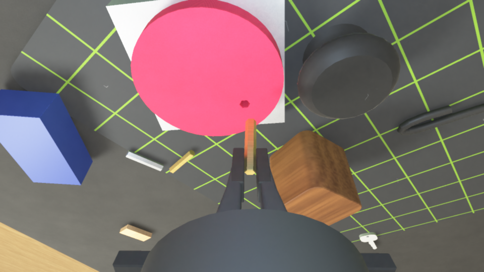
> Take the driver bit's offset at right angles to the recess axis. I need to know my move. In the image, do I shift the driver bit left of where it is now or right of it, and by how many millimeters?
Left of it, 4 mm

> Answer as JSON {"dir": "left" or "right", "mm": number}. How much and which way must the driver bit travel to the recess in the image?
{"dir": "left", "mm": 4}

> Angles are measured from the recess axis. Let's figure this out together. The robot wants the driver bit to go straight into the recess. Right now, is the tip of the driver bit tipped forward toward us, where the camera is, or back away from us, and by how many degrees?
Forward toward us, 8 degrees.

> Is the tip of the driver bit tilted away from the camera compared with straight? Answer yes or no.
no

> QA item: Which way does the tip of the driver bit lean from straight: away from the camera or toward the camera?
The tip leans 8° toward the camera.
